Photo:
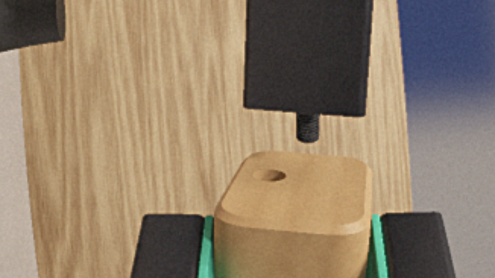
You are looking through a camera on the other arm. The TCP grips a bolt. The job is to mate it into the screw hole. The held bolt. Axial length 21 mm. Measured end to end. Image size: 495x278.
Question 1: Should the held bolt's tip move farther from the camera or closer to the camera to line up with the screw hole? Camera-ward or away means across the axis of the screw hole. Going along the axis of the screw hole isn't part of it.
Closer

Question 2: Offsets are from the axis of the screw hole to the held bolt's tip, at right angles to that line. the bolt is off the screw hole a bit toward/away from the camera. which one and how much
away, 17.1 mm

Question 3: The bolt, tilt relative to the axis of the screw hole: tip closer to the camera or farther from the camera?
Farther

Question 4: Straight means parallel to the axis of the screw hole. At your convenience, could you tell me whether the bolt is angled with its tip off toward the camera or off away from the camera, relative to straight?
Away
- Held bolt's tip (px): (307, 137)
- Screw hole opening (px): (269, 175)
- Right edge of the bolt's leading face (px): (319, 137)
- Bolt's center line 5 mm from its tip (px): (308, 117)
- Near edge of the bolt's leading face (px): (307, 144)
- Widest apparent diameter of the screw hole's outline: 34 px
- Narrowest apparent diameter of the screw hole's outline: 12 px
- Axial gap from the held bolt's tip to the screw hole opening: 2.3 mm
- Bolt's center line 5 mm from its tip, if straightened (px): (308, 114)
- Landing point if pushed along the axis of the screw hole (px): (307, 148)
